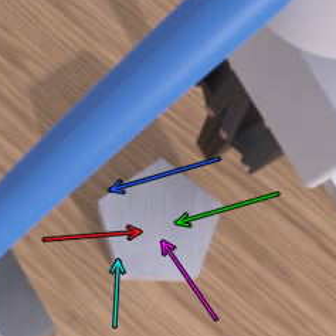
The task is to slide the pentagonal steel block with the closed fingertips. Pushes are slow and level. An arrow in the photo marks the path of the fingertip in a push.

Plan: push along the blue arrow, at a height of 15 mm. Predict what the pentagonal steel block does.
It slides, and turns counterclockwise by about 40° (seen from above).
